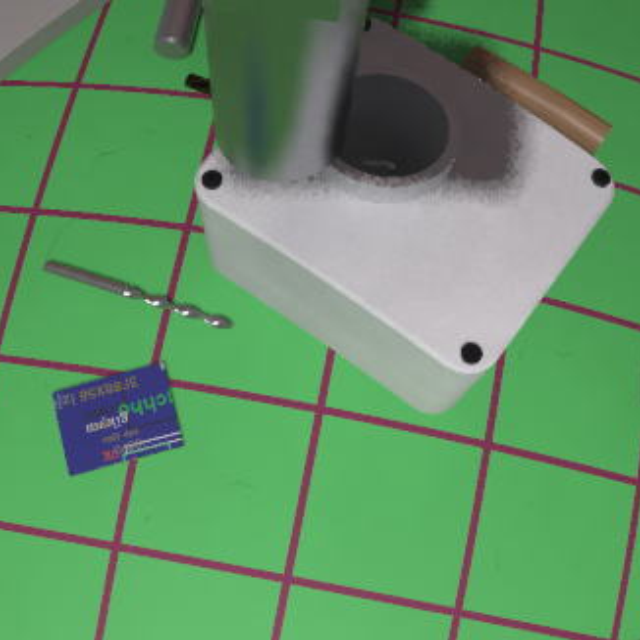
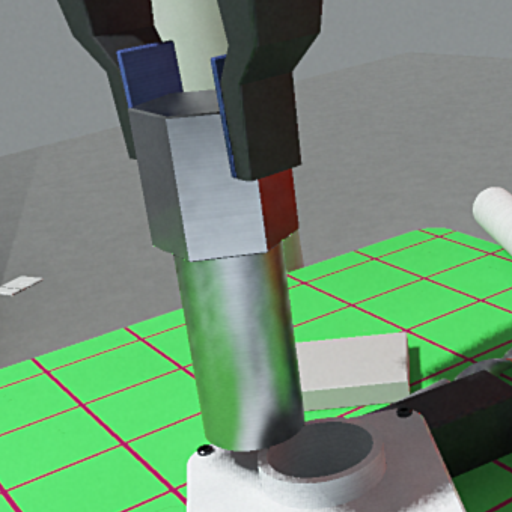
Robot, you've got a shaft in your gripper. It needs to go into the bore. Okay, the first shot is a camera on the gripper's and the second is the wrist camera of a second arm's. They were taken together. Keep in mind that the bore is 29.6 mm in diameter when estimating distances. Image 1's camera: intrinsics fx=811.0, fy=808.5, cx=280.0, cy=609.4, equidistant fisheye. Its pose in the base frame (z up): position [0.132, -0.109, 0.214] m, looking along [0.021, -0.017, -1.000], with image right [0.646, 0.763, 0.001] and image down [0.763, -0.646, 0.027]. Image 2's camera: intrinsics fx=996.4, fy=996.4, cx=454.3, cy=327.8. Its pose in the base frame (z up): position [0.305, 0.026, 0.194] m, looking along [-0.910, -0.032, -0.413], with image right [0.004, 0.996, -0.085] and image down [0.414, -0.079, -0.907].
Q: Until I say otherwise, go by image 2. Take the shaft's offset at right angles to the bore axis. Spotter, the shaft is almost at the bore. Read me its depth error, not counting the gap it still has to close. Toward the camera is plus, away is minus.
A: -17 mm
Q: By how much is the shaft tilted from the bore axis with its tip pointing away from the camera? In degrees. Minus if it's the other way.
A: 0
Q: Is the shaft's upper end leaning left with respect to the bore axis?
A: No
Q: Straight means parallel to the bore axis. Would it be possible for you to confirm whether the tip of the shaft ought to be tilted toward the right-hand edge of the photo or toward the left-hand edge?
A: It ought to be tilted toward the right-hand edge.
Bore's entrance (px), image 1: [385, 123]
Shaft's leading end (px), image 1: [280, 128]
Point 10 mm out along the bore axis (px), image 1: [390, 100]
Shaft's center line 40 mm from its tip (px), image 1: [284, 13]
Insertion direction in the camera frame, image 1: [0.00, -0.03, 1.00]
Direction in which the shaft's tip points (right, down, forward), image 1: [-0.02, 0.00, 1.00]
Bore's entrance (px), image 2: [320, 448]
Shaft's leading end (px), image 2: [255, 425]
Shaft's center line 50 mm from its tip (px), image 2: [230, 263]
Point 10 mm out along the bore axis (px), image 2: [315, 417]
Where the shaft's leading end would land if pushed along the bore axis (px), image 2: [256, 430]
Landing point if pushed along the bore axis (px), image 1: [280, 133]
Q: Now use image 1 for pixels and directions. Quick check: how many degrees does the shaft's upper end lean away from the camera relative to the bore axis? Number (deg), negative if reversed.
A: 2
